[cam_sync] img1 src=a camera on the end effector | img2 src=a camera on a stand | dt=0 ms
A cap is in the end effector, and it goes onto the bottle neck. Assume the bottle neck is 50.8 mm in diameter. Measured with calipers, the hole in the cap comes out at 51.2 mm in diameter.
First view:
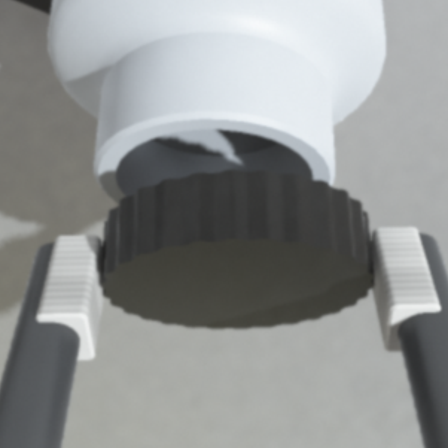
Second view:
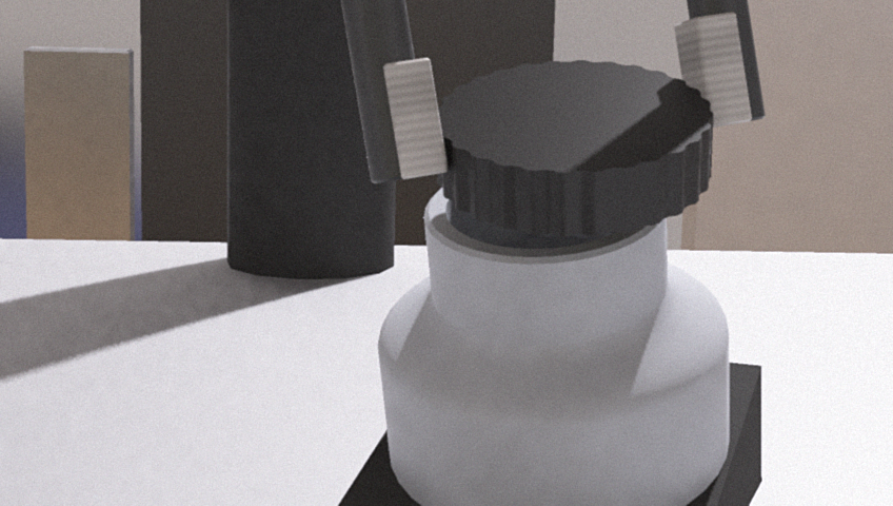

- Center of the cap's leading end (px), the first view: (236,230)
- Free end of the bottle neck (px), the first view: (214,181)
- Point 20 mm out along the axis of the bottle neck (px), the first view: (212,270)
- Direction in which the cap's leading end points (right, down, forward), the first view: [-0.03, -0.90, 0.44]
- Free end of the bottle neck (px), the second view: (544,203)
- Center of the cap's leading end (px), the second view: (573,173)
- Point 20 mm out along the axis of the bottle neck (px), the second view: (539,114)
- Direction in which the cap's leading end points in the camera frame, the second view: [0.04, 0.88, 0.48]
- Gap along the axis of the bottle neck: 8.5 mm
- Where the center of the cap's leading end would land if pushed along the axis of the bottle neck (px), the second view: (575,210)
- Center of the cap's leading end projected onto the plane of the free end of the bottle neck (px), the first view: (237,194)
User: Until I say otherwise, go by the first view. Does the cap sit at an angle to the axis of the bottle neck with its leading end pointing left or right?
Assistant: Left
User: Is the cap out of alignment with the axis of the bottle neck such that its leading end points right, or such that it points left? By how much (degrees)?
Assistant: Left, 1.8°
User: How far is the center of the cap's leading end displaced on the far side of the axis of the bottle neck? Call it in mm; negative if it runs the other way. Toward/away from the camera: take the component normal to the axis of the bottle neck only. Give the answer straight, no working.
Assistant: 5.8
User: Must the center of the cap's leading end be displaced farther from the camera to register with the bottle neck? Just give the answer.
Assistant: No
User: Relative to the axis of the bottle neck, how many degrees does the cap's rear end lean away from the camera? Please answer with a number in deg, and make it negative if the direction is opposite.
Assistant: 1.7
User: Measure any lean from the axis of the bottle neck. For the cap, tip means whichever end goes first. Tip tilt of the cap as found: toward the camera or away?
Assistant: As found, the tip is tilted 1.7° toward the camera.
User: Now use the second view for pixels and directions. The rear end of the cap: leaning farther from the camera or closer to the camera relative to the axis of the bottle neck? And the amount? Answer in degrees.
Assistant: Closer, 1.1°
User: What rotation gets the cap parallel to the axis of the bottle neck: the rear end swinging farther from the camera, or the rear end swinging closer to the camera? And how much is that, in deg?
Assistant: Farther, 1.1°
